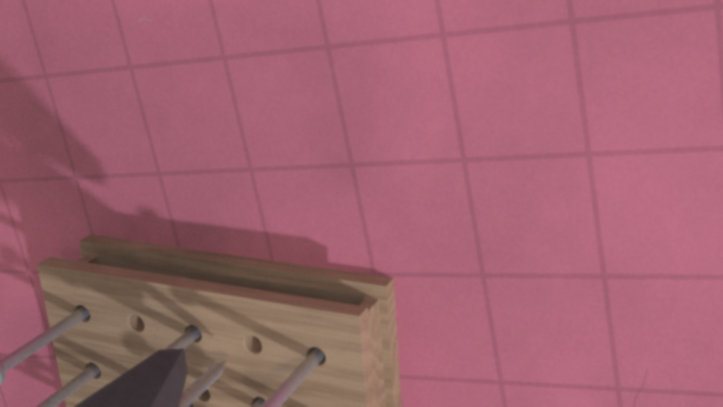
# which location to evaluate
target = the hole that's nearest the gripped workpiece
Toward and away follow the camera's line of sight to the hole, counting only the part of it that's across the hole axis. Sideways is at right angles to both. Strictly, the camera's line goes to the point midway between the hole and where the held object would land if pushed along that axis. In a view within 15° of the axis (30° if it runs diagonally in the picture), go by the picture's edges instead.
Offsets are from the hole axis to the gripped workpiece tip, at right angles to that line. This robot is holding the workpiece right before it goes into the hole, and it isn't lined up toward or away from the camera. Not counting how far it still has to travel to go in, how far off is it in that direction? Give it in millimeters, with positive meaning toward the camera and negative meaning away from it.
-3.8 mm
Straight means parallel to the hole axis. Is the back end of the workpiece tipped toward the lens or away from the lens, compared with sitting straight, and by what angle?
Toward the lens, 17°
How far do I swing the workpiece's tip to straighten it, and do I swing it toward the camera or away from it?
17°, toward the camera
